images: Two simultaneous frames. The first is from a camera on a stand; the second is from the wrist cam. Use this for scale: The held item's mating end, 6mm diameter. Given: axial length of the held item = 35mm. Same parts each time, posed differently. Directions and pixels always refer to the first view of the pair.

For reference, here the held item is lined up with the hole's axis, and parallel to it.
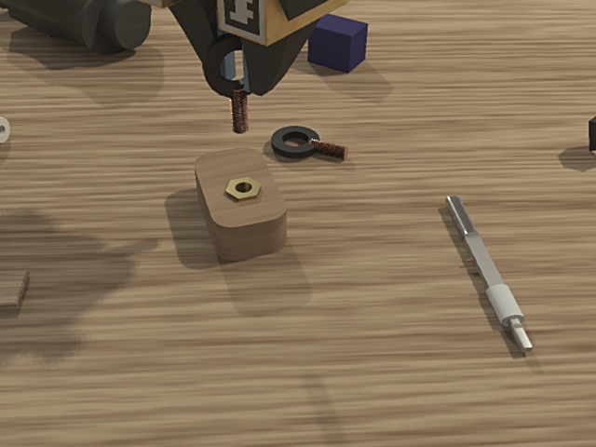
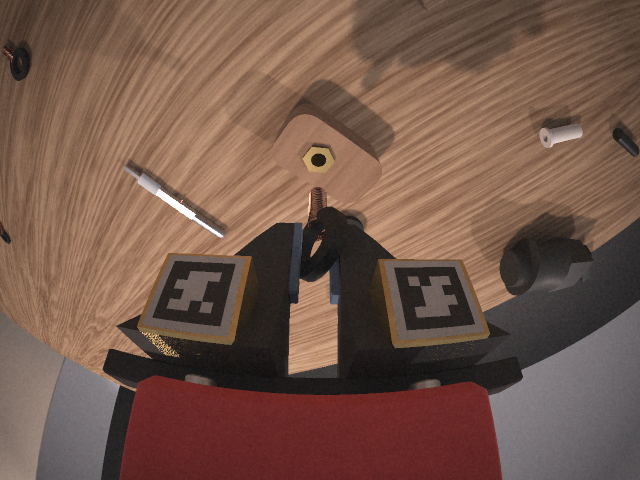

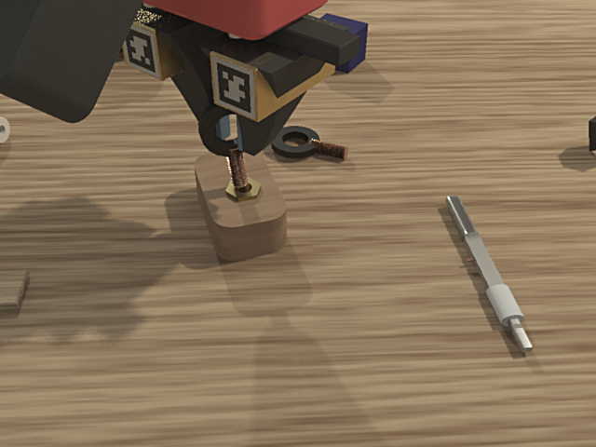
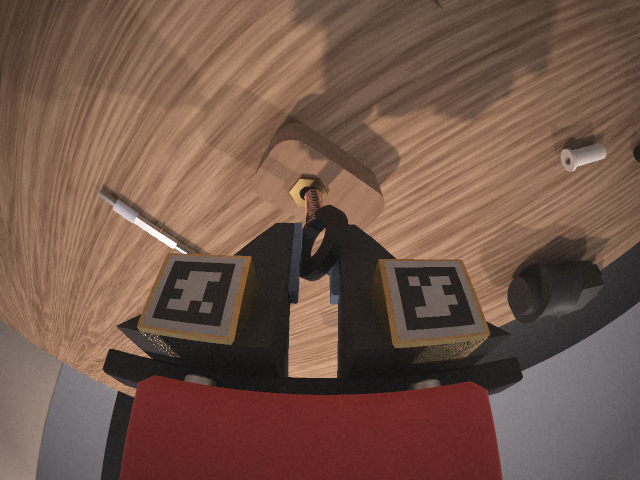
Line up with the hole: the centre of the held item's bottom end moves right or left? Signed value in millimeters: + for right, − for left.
1.2
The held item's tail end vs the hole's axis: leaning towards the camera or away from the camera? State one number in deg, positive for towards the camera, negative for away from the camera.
-0.6
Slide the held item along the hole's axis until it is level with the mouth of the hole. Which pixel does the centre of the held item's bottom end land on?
(240, 185)
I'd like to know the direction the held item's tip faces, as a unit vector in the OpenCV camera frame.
[0.08, 0.76, 0.65]
